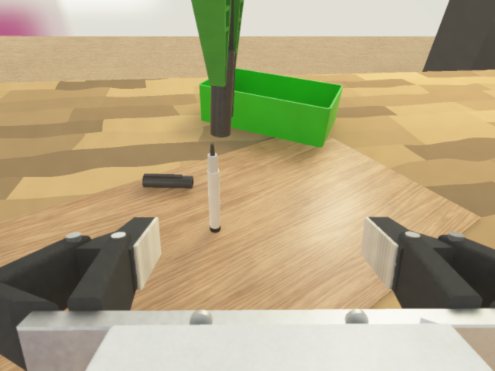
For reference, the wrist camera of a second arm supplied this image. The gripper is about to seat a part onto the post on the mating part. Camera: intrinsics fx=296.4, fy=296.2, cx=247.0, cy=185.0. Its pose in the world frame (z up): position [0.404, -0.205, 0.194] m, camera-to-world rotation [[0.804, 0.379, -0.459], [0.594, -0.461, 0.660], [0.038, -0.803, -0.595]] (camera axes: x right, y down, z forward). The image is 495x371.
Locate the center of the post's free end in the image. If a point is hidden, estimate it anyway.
(212, 144)

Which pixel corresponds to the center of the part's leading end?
(220, 134)

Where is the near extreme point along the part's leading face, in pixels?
(220, 137)

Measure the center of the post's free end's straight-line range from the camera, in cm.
22.1 cm

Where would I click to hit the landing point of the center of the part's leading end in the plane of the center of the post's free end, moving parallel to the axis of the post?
(220, 154)

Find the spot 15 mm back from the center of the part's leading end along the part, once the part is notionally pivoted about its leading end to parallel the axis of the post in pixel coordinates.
(220, 112)

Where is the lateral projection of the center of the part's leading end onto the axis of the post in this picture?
(211, 124)

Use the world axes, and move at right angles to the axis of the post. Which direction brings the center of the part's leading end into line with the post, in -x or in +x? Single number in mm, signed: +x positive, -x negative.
-14.6

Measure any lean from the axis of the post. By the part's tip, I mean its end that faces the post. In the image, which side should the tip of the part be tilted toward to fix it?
Right

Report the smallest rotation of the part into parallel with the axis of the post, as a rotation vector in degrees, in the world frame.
[7, 2, 0]

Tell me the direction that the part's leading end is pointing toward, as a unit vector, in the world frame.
[0.04, -0.12, -0.99]

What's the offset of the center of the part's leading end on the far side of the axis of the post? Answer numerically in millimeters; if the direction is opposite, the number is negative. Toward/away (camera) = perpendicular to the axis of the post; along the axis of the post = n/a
-15.1

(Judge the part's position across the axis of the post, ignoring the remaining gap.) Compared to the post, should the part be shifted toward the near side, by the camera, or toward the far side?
Toward the far side, 15.1 mm.

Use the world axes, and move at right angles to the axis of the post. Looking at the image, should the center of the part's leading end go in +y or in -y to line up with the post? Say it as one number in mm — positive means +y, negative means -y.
+7.2

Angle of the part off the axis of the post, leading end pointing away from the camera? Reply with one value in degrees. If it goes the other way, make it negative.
-7

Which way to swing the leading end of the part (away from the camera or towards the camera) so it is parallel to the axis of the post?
away
